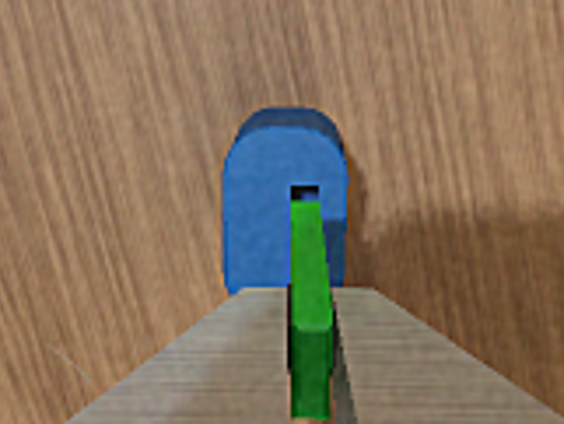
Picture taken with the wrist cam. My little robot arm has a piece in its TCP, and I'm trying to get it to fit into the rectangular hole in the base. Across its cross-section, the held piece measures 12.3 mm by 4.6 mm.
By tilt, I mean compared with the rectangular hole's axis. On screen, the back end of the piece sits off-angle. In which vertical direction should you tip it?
Up

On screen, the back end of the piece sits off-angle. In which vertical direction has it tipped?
Down

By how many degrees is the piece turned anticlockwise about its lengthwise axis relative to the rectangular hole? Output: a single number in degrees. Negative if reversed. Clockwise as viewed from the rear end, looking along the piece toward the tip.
0.0

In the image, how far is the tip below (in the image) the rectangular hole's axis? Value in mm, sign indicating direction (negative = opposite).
-3.2

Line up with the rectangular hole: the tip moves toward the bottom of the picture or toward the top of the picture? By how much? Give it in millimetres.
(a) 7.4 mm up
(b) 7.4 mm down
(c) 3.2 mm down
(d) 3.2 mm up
c
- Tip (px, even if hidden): [304, 237]
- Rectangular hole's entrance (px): [304, 220]
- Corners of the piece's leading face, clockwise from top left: [296, 205], [314, 205], [312, 268], [294, 268]
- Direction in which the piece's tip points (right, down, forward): [0.01, -0.41, 0.91]
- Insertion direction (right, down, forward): [0.03, -0.37, 0.93]

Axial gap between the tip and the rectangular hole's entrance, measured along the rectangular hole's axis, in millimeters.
Hard to tell from nearly end-on: probably 22 to 46 mm. A side view would settle it.
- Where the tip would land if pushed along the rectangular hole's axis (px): [305, 203]
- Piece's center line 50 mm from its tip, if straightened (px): [302, 320]
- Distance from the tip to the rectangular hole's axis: 3.2 mm
